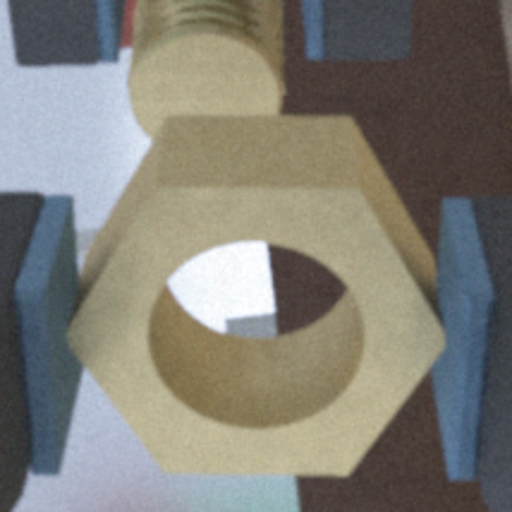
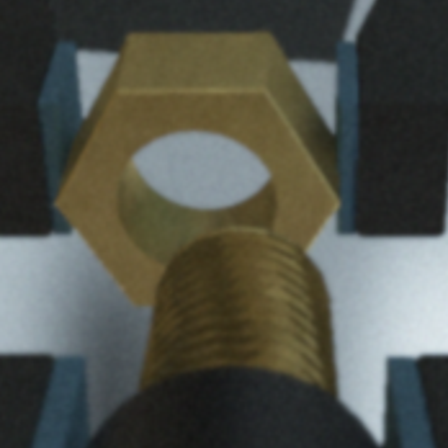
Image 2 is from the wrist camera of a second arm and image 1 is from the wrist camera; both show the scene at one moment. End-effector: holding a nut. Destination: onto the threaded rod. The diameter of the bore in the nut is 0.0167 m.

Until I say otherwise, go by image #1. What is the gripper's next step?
Swing the nut's back end 9 deg farther from the camera, pivoting on its leading end. Move the nut 5 mm left. Then guide it straight on.
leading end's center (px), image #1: (259, 254)
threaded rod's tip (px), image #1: (205, 98)
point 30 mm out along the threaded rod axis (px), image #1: (198, 291)
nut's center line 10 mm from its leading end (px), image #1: (257, 315)
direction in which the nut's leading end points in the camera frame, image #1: [0.00, -0.48, 0.88]
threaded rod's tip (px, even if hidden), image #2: (242, 305)
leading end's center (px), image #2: (197, 204)
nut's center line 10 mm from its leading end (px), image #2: (202, 158)
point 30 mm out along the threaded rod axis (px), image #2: (246, 188)
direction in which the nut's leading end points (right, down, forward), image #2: [-0.03, 0.61, -0.79]
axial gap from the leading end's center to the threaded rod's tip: 25 mm
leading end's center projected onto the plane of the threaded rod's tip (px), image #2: (185, 305)
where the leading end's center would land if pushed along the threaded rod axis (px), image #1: (256, 97)
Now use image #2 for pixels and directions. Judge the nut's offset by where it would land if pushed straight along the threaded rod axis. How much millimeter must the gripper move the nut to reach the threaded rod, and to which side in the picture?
5 mm to the right
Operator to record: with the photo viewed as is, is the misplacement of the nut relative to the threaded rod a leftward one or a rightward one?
Leftward
